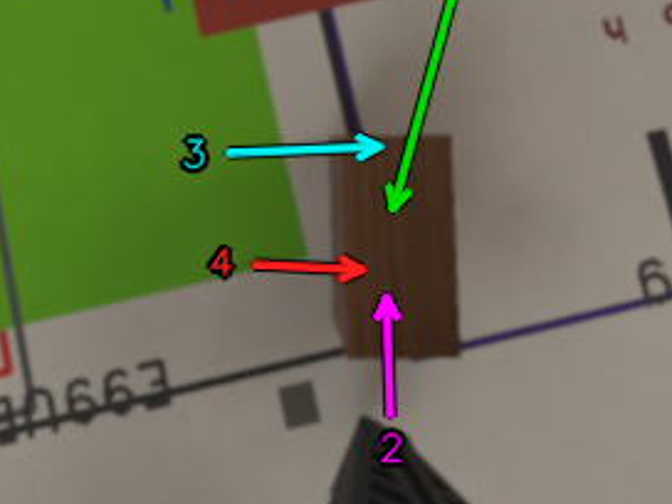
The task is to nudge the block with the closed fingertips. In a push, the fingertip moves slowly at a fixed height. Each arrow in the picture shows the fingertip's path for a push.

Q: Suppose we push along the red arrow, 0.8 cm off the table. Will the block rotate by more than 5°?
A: Yes.
